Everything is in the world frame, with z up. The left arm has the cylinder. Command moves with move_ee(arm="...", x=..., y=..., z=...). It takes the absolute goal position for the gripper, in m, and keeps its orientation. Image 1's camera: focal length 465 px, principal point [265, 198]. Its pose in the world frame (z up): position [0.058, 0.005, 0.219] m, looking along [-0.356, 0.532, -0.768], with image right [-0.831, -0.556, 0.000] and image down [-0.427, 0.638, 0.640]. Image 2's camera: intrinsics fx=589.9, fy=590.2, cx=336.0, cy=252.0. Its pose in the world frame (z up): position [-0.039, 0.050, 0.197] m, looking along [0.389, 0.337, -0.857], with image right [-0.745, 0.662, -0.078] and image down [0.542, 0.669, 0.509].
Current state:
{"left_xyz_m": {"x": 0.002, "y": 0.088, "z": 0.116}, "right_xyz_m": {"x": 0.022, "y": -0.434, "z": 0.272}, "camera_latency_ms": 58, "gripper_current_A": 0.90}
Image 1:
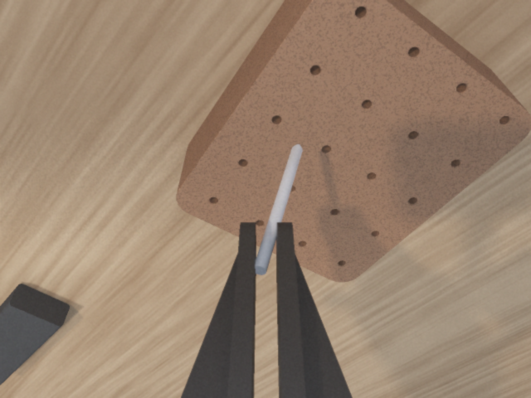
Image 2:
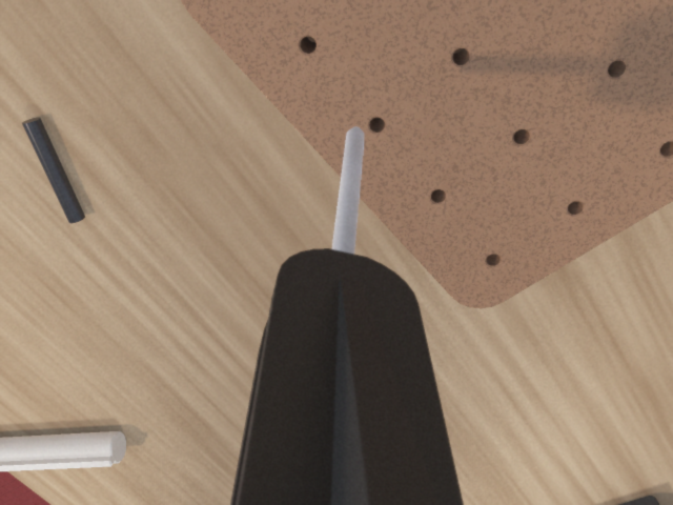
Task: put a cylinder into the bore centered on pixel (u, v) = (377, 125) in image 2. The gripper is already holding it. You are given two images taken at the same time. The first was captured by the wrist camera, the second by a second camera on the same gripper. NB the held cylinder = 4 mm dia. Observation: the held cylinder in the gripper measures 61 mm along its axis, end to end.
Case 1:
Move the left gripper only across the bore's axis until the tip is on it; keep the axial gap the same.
move_ee(arm="left", x=0.005, y=0.098, z=0.116)

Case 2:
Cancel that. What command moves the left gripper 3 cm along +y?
move_ee(arm="left", x=0.002, y=0.118, z=0.116)
